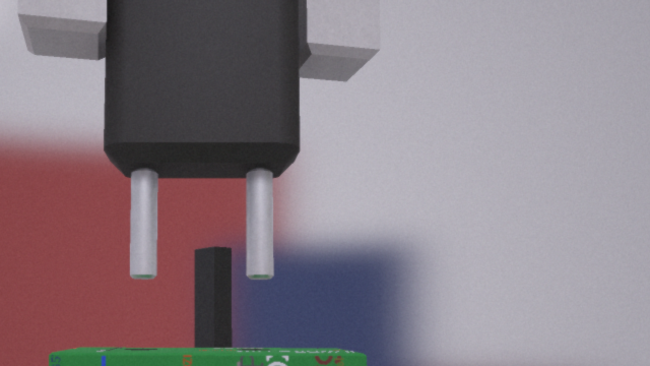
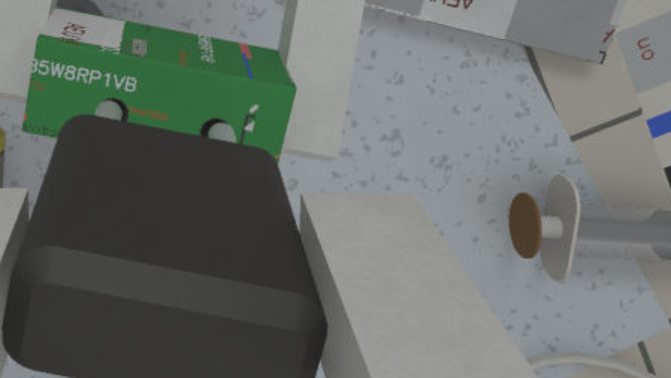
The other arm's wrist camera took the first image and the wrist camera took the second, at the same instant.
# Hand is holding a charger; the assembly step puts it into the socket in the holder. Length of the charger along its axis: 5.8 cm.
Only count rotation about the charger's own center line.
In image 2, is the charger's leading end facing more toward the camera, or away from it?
away
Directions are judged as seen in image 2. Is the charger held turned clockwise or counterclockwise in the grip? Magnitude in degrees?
clockwise, 11°
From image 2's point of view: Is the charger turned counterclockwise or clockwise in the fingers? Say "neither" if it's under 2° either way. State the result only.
clockwise
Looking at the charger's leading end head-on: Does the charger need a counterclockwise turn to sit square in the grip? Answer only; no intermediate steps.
no
